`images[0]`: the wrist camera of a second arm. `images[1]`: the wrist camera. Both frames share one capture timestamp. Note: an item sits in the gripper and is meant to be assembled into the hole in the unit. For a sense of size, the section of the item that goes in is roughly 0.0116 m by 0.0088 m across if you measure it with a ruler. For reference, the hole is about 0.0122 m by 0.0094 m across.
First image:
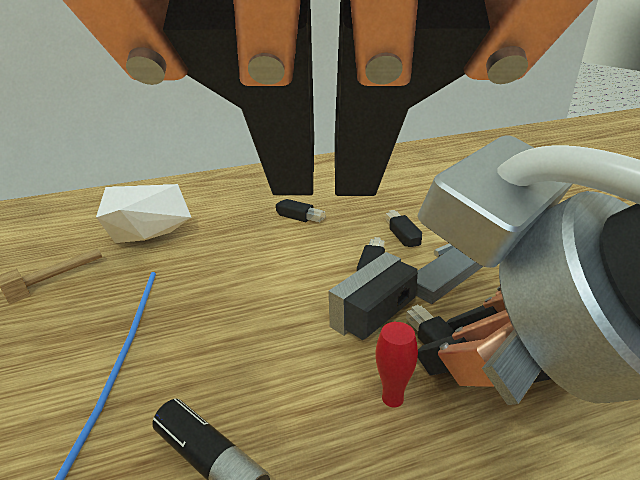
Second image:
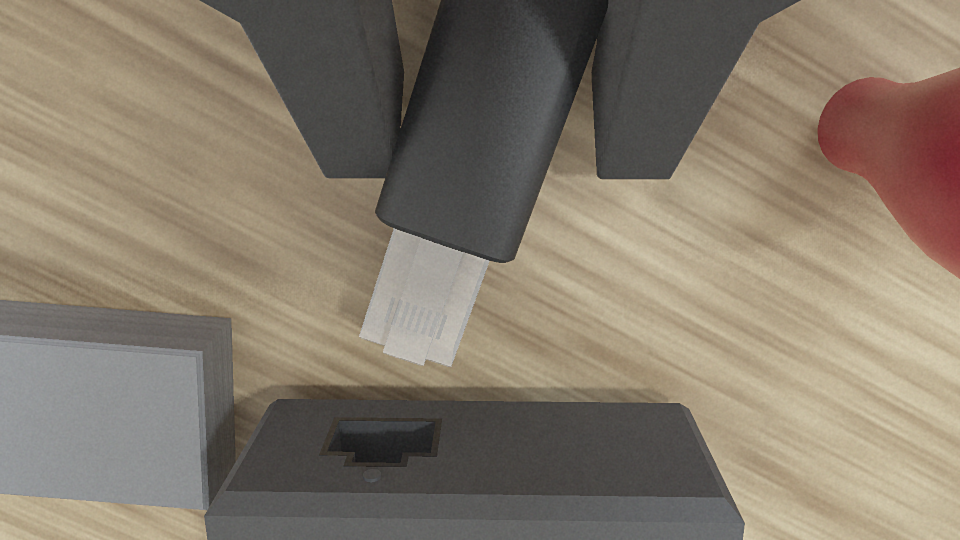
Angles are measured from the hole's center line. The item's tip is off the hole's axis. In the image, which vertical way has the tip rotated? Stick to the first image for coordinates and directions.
Up
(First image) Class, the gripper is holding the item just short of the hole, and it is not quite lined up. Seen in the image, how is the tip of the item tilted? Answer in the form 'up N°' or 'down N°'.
up 15°
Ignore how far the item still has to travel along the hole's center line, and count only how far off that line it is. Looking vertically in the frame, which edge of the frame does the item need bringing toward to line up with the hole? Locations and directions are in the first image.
The top edge
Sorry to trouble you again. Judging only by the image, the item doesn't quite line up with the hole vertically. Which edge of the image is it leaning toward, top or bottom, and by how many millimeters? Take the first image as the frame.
Bottom, 6 mm
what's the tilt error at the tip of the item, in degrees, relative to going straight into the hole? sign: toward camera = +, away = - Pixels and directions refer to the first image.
-12°
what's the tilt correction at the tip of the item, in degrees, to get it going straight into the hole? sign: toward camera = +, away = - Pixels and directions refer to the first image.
+12°
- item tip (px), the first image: x=413, y=312
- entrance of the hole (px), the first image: x=403, y=297
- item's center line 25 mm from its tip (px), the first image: x=438, y=337
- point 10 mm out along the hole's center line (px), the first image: x=416, y=303
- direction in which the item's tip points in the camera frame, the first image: [-0.44, -0.49, 0.75]
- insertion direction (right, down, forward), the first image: [-0.71, -0.34, 0.62]
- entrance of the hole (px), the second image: x=383, y=436
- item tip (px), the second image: x=407, y=343
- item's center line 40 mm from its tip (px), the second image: x=517, y=23
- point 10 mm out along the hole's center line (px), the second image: x=379, y=361
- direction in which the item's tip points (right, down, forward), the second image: [-0.33, 0.91, 0.26]
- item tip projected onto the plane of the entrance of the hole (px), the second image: x=410, y=416
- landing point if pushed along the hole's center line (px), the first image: x=400, y=305
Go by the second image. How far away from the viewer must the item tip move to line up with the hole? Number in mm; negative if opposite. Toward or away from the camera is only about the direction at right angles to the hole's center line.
-5
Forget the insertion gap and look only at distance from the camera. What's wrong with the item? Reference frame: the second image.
Too far from the camera.
